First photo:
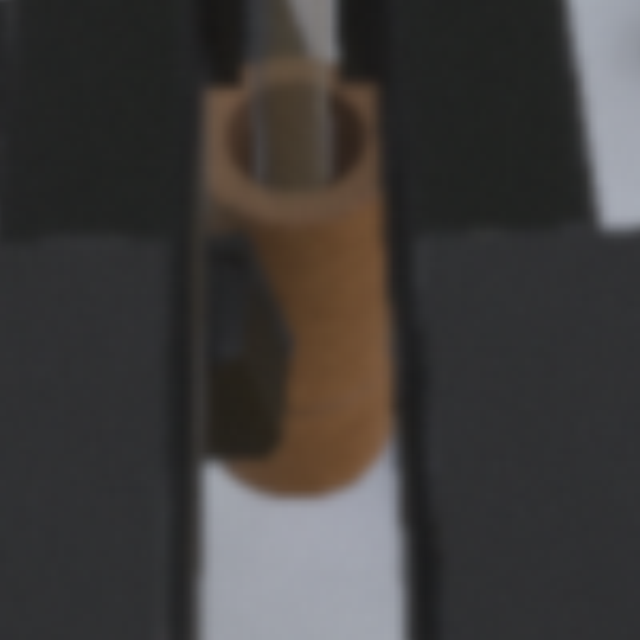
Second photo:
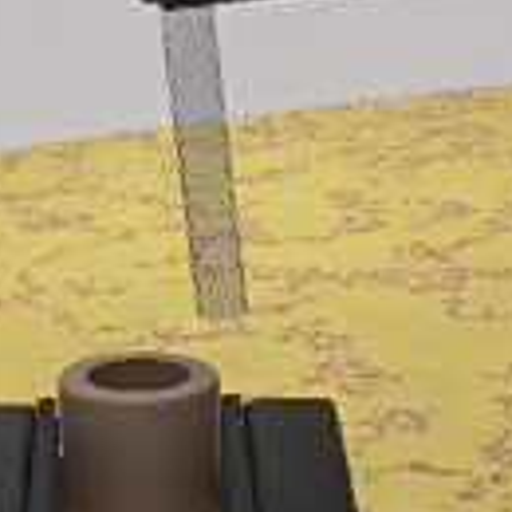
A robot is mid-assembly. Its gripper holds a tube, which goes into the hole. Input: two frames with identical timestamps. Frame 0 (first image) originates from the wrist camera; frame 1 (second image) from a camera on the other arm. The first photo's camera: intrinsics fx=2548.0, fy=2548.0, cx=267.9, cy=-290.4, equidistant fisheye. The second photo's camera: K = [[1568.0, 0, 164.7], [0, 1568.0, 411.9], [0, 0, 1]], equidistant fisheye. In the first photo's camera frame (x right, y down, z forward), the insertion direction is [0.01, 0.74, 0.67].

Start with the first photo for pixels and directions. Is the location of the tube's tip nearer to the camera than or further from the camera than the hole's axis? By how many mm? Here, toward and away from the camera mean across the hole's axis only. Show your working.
The first photo: leading end at (292, 174), hole at (295, 136)
The second photo: leading end at (222, 312), hole at (138, 375)
Let g be the gap along the axis, d the offset away from the first photo's camera, and s the offset to the right in the first photo
s ≈ -0.3 mm
In the first photo it looks -3.3 mm out along the axis: 0.62 g + 0.78 d = -3.3
In the second photo it looks 7.4 mm out along the axis: 0.95 g - 0.03 d + 0.32 s = 7.4
Solving: g = 7.6 mm, d = -10.2 mm
=> nearer, 10.2 mm
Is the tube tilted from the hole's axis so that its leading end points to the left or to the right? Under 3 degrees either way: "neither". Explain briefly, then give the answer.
Leading end at (292, 174)
10 mm back along its center line: (290, 92)
If it were straight, that would be at (291, 101)
The difference has a component of 1.4 px to the left
At about 12.01 px/mm, that's 1.4 / 12.01 = 0.1 mm
Its back end leans asin(0.1 / 10) = 1° that way, so its leading end points to the right
=> neither
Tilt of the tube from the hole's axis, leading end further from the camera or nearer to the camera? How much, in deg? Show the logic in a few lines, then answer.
If it were straight, the tube would be seen about 38° from end-on
It's seen about 44° from end-on
Its back end leans 44 - 38 = 6° further from the camera, so its leading end points nearer to the camera
=> nearer, 6 degrees
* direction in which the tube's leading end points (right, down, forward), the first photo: [0.02, 0.81, 0.58]
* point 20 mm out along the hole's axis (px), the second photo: (135, 214)
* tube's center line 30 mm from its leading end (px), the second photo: (193, 67)
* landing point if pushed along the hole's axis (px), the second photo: (222, 372)
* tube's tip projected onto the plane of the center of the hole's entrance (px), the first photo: (292, 227)
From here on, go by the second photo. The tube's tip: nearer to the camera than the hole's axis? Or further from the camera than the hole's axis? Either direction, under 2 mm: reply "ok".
ok
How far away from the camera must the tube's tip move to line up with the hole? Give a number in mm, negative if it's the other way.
-0.8
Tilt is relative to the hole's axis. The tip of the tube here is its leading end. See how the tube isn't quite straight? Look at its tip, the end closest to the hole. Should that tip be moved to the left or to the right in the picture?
Left
